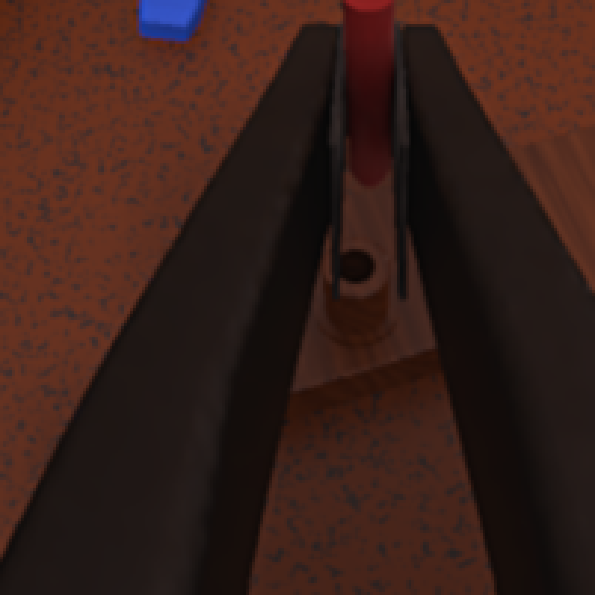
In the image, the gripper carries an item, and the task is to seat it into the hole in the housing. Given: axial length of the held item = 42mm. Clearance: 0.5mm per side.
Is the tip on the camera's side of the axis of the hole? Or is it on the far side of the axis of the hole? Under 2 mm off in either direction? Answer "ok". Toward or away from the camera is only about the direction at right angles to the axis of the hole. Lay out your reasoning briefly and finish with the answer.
Tip at (369, 178), hole at (355, 266)
Gap along the axis ≈ 36.8 mm
Pushed straight in, it lands at (369, 287)
Its miss has a component of 21.8 px towards the camera
Scale that way ≈ 4.93 px/mm
Offset = 21.8 / 4.93 = 4.4 mm
Answer: Camera's side

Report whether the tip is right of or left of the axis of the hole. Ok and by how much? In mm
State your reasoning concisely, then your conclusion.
Tip at (369, 178), hole at (355, 266)
Gap along the axis ≈ 36.8 mm
Pushed straight in, it lands at (369, 287)
Its miss has a component of 13.9 px right
Scale that way ≈ 5.58 px/mm
Offset = 13.9 / 5.58 = 2.5 mm
Answer: 2.5 mm right
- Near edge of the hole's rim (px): (355, 284)
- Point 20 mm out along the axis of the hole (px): (354, 209)
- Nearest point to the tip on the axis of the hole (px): (353, 153)
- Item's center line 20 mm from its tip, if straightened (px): (370, 99)
